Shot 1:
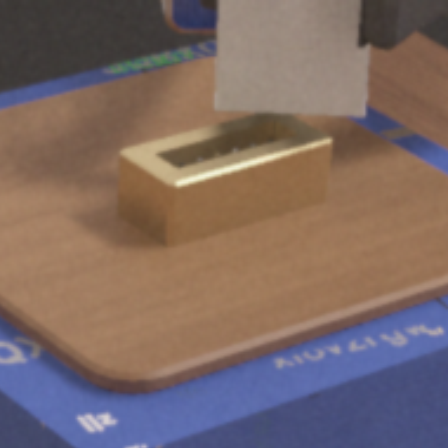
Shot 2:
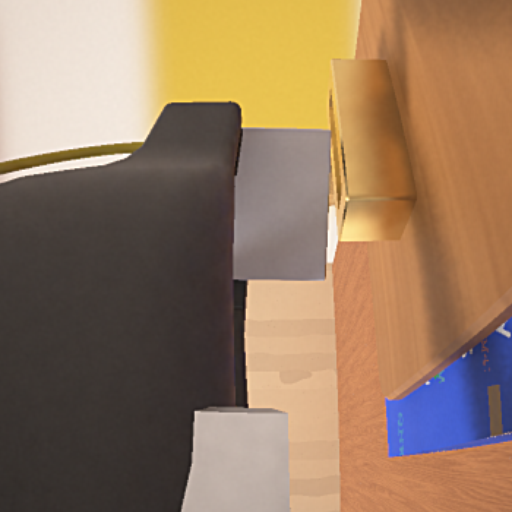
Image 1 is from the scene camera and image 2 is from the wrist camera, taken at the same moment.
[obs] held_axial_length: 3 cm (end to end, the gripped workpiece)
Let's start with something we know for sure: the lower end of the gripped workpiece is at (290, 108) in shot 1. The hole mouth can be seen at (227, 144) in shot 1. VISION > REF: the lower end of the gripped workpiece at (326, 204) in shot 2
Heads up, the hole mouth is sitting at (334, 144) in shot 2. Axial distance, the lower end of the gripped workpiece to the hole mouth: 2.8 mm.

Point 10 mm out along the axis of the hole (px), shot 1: (231, 93)
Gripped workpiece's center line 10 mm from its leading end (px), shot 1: (292, 56)
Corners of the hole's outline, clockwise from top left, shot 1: (153, 153), (275, 120), (300, 134), (177, 169)
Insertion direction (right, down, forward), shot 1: [-0.05, 0.80, 0.60]
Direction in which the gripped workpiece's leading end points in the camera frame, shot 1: [-0.01, 0.83, 0.56]
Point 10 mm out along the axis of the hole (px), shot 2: (287, 145)
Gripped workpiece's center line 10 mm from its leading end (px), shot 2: (273, 203)
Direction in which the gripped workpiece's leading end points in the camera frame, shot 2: [1.00, 0.02, 0.02]
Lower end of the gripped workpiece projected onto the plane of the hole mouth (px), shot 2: (341, 204)
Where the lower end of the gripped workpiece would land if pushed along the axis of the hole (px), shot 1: (288, 122)

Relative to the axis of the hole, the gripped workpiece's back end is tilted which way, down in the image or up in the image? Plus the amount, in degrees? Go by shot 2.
2° up

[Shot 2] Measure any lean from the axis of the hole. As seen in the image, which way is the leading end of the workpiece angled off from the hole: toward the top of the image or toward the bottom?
bottom

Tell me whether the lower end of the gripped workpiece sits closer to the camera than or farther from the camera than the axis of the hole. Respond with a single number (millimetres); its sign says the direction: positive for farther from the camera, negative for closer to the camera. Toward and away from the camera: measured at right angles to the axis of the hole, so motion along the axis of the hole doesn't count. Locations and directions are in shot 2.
-11.0

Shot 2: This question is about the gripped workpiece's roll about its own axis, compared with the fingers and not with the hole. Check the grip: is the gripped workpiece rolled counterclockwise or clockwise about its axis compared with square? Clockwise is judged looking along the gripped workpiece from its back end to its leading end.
Counterclockwise

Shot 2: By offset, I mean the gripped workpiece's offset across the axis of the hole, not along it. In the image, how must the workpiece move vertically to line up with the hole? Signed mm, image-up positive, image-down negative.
+11.9 mm

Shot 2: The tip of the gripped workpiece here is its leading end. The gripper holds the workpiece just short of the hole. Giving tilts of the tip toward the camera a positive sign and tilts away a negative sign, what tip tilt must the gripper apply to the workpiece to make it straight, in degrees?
+2°

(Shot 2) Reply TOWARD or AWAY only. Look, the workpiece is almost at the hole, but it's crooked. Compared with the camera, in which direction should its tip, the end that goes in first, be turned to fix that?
TOWARD

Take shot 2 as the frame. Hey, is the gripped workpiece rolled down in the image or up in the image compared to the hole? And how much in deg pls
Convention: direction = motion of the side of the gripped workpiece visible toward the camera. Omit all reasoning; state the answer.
41° down

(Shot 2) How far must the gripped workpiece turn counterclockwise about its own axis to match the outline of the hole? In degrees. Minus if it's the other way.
41

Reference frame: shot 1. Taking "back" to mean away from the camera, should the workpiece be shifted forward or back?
forward

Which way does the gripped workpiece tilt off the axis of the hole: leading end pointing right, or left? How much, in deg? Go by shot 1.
2° right
